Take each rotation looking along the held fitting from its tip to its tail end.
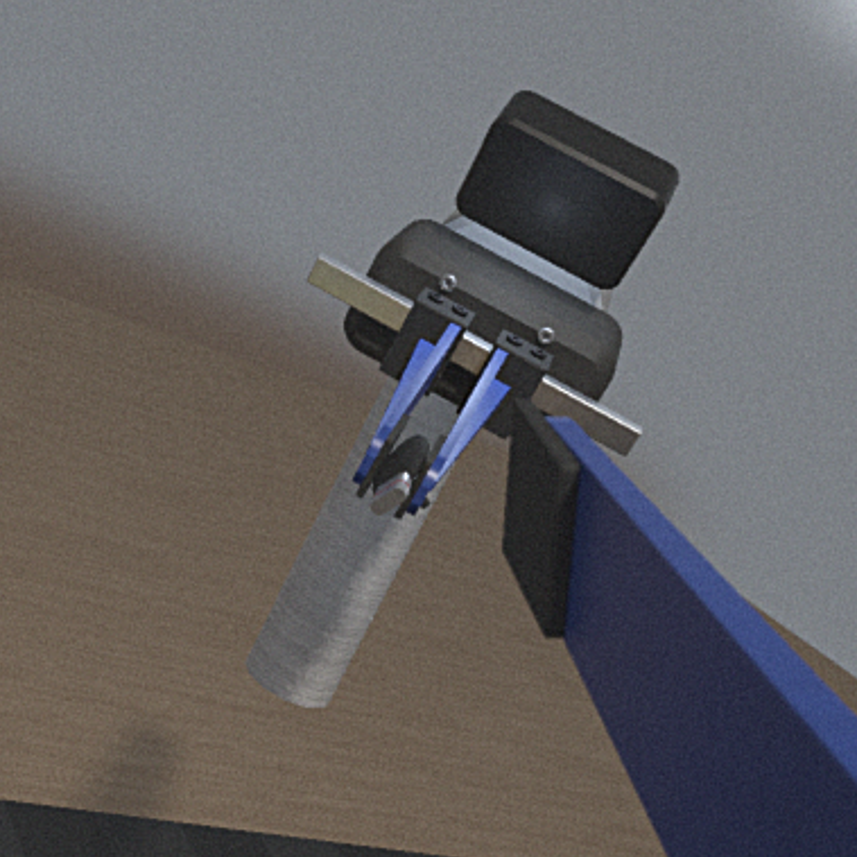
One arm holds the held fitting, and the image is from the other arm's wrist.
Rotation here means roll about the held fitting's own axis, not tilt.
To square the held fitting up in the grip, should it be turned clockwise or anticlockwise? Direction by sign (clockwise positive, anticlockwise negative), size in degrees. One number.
-25
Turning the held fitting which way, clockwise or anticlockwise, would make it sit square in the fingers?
Anticlockwise
